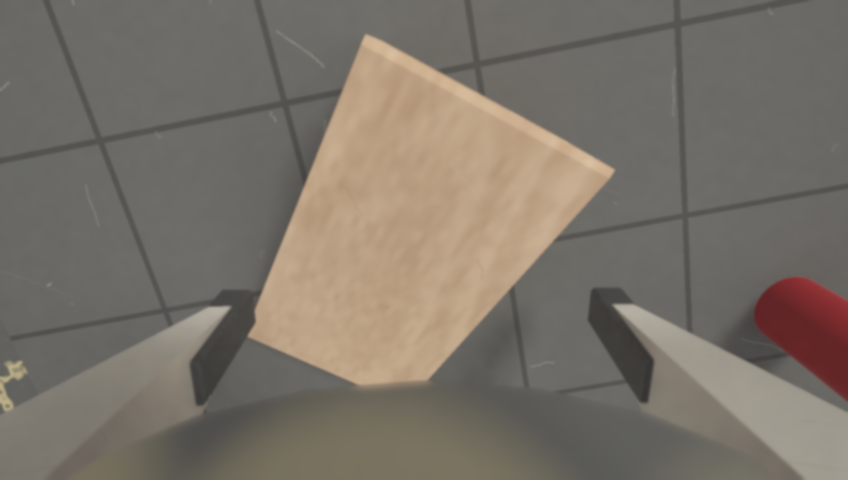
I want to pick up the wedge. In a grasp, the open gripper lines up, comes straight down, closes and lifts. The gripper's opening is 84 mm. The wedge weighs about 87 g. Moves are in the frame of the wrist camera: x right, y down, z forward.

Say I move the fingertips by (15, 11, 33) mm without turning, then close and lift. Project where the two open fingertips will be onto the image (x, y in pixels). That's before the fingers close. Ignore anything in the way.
(335, 328) and (604, 327)

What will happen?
A finger hits the wedge on the way in.
